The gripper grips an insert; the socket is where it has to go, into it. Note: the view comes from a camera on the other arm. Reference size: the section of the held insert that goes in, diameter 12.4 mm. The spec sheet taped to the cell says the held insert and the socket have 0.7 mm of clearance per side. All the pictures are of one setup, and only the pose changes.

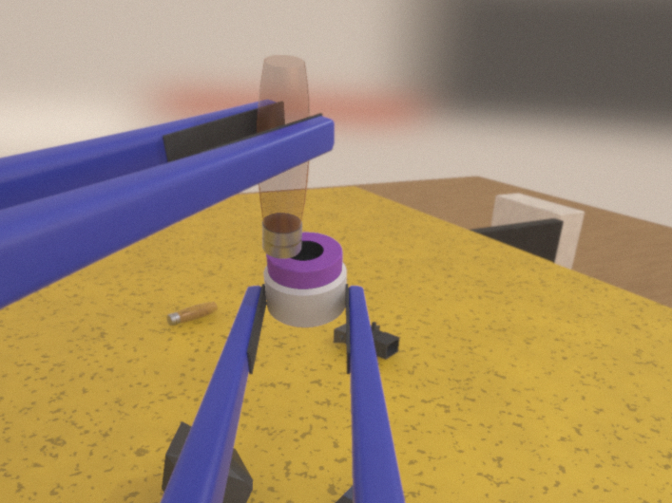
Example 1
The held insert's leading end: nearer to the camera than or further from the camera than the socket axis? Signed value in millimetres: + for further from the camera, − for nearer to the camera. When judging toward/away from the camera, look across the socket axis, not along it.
-12
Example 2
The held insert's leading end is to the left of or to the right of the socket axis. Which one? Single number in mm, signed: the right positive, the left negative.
-7
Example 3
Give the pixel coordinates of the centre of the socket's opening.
[304, 250]
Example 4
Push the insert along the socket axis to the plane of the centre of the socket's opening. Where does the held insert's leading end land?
[283, 270]
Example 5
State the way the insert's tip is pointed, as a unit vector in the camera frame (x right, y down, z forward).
[-0.08, 0.76, 0.64]

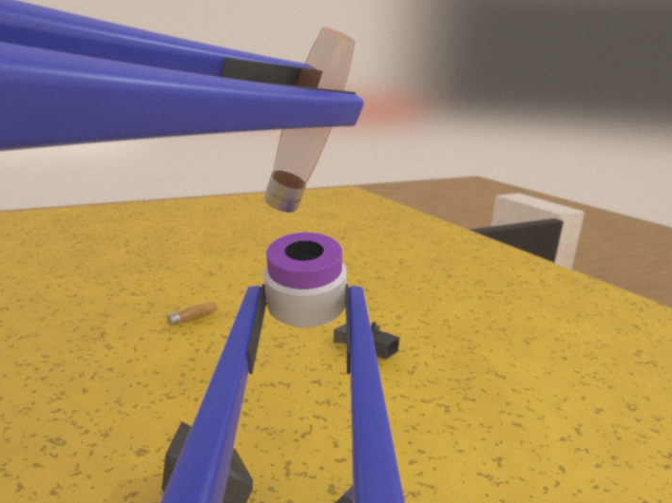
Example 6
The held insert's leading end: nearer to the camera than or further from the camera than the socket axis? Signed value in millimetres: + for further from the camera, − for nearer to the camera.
10
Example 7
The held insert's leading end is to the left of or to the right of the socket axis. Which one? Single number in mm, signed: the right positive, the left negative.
-7
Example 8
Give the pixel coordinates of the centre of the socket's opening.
[304, 250]
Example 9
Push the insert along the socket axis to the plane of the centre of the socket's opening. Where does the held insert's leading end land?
[283, 236]
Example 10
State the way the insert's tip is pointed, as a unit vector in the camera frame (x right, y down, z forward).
[-0.35, 0.76, 0.54]

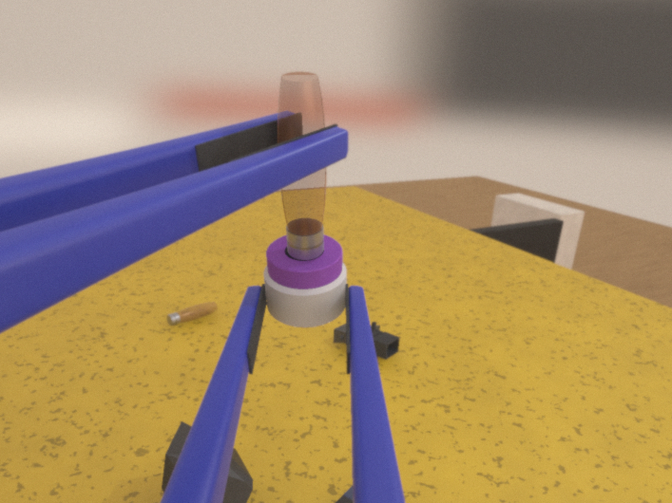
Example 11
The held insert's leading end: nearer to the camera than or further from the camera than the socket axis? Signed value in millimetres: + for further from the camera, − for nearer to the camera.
-3
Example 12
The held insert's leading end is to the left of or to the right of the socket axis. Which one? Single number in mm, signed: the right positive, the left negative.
0
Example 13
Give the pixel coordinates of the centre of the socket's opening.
[304, 250]
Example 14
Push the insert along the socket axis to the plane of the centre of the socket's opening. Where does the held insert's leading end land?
[305, 254]
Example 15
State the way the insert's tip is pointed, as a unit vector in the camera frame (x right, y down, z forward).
[-0.01, 0.79, 0.61]
